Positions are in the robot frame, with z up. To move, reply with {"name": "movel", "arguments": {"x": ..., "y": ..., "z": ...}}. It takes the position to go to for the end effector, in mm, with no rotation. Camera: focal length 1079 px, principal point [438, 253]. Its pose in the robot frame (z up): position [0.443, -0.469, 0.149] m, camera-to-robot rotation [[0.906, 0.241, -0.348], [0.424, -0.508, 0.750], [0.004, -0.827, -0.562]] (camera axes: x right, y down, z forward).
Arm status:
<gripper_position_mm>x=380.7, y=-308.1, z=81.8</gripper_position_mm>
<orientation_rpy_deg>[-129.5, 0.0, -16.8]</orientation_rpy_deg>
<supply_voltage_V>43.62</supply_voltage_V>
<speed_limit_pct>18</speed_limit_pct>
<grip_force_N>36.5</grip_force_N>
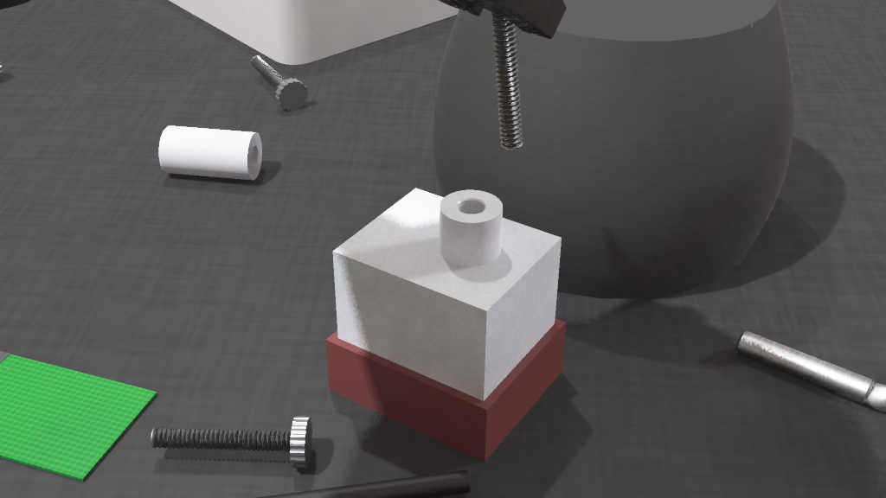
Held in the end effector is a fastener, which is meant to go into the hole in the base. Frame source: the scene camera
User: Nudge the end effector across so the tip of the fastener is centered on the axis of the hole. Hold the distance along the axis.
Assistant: {"name": "movel", "arguments": {"x": 373.6, "y": -309.0, "z": 81.8}}

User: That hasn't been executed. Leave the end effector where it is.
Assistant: {"name": "movel", "arguments": {"x": 380.7, "y": -308.1, "z": 81.8}}

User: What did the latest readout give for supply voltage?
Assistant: 43.62 V
